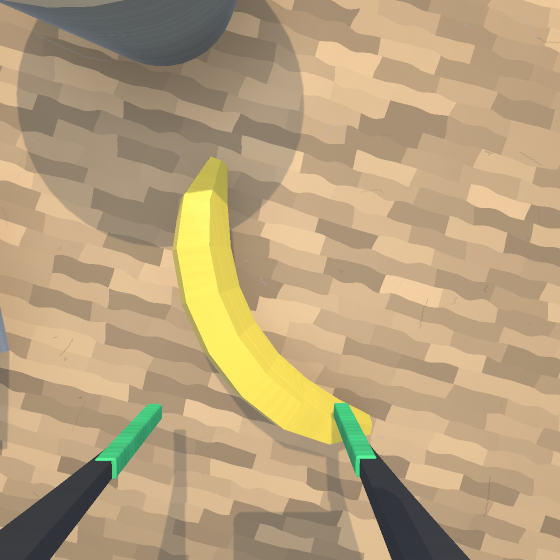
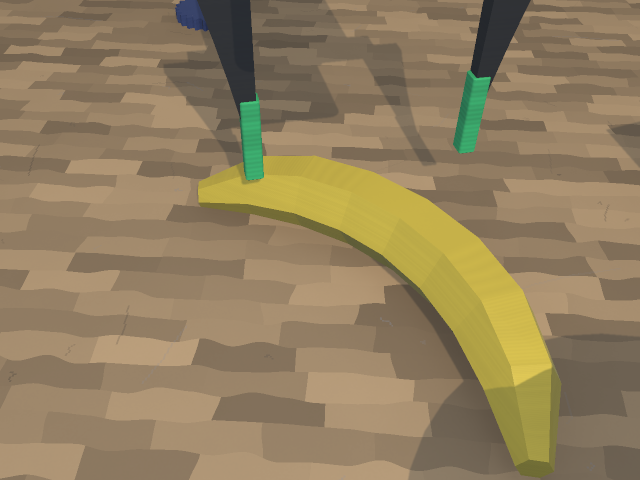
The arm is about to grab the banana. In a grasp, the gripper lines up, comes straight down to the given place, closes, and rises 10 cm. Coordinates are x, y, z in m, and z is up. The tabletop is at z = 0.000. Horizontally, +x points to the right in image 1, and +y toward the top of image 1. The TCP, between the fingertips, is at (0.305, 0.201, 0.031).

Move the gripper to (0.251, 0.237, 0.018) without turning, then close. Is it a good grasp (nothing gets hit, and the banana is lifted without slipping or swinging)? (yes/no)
no

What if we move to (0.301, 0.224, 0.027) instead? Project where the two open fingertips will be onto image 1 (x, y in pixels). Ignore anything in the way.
(155, 363) and (324, 363)

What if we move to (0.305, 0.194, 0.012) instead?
(177, 405) and (326, 404)

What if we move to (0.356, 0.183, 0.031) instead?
(265, 446) and (434, 445)

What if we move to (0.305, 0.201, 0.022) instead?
(169, 402) and (330, 401)

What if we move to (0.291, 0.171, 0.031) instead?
(134, 470) and (304, 469)

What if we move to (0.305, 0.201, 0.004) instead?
(182, 386) and (323, 385)
